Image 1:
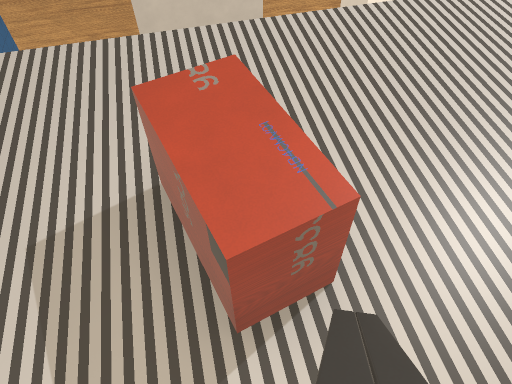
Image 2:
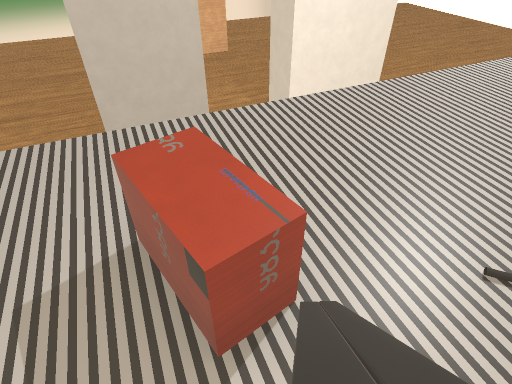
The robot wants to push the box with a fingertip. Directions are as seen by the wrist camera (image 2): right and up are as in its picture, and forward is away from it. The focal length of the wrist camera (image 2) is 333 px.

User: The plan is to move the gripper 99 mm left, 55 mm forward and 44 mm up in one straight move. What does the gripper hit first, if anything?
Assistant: The box

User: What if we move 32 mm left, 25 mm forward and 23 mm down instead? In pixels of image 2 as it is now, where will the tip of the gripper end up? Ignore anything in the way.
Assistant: [232, 351]

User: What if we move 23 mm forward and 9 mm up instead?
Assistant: [307, 279]

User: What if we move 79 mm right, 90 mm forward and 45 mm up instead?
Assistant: [415, 193]

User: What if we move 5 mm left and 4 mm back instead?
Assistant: [304, 324]
